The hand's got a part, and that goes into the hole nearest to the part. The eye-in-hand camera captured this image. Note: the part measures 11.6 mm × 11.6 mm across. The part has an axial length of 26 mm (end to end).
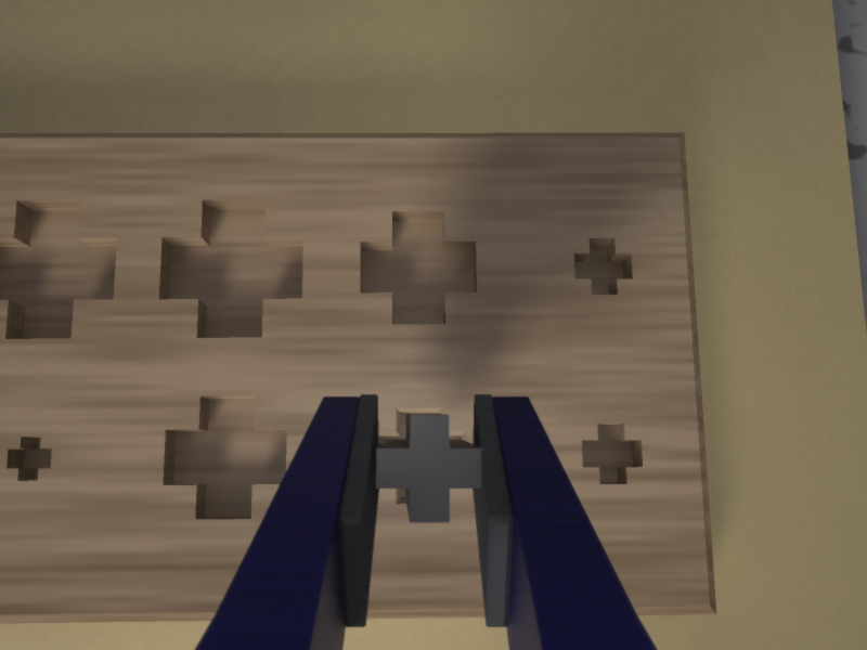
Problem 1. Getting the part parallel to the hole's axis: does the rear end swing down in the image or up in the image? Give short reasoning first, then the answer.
Tip at (420, 454)
20 mm back along its center line: (427, 464)
If it were straight, that would be at (422, 453)
The difference has a component of 11.3 px down in the image
At about 8.68 px/mm, that's 11.3 / 8.68 = 1.3 mm
Its rear end leans asin(1.3 / 20) = 4° that way, so its tip points up in the image
So: up
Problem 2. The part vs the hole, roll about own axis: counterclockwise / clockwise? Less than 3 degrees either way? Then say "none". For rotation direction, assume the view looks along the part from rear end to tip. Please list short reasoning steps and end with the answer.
Across its tip, its midline runs from (379, 454) to (461, 454)
Matched to the hole, that would run from (379, 455) to (461, 454)
So it's rolled about 1° clockwise
So: none
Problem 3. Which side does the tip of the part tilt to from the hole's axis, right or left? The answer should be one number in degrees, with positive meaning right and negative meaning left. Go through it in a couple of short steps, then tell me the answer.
Tip at (420, 454)
20 mm back along its center line: (427, 464)
If it were straight, that would be at (422, 453)
The difference has a component of 4.3 px right
At about 8.55 px/mm, that's 4.3 / 8.55 = 0.5 mm
Its rear end leans asin(0.5 / 20) = 1° that way, so its tip points left
So: -1
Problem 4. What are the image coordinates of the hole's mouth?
(419, 455)
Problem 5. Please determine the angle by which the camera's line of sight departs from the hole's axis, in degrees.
1
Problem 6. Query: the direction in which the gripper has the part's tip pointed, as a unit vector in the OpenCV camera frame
[-0.04, 0.11, 0.99]
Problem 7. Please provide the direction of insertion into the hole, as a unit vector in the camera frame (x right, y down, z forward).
[-0.02, 0.17, 0.98]
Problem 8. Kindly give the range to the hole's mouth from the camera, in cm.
12.6 cm
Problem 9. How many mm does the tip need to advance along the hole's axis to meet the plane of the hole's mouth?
Unclear from nearly end-on: roughly 8 to 22 mm. A side view would settle it.
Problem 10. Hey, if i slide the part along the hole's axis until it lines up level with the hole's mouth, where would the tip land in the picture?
(420, 455)
